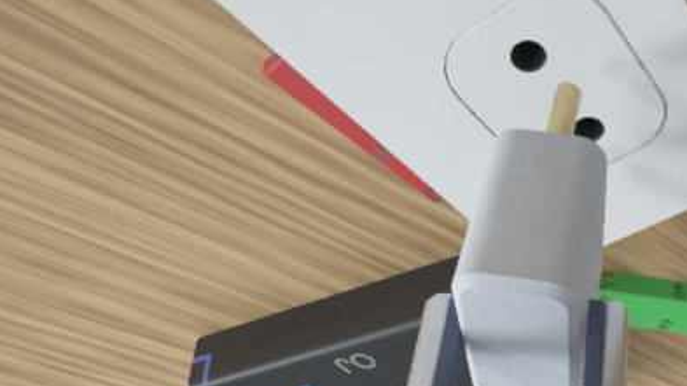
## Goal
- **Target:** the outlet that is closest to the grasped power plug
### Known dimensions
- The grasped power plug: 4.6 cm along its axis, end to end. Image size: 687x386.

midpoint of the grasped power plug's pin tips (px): (569, 137)
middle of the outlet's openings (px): (559, 95)
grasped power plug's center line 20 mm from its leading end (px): (549, 224)
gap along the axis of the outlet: 8.7 mm
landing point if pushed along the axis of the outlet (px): (567, 102)
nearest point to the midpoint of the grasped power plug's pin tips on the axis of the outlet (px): (561, 130)

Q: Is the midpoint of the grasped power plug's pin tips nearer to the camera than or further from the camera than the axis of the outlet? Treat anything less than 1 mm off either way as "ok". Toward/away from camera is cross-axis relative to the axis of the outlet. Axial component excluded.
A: further

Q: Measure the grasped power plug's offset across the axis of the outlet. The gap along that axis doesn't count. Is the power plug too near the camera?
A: No

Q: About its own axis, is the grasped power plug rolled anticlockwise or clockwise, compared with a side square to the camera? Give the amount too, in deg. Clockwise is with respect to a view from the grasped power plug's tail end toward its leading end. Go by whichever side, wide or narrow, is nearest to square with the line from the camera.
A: 10° anticlockwise

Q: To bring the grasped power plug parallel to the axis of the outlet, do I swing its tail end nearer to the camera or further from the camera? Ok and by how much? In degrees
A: 1° further

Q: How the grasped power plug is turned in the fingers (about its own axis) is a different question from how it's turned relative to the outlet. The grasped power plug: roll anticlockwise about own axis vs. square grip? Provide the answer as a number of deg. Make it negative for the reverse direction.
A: 0

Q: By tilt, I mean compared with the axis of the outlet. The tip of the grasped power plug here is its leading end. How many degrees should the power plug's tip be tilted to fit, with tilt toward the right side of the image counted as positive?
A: -11°

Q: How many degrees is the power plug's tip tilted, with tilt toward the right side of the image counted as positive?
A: 11°

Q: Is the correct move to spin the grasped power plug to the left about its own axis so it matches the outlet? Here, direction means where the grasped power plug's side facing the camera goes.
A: yes

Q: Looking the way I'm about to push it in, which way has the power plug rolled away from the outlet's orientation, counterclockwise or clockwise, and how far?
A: Clockwise, 33°.
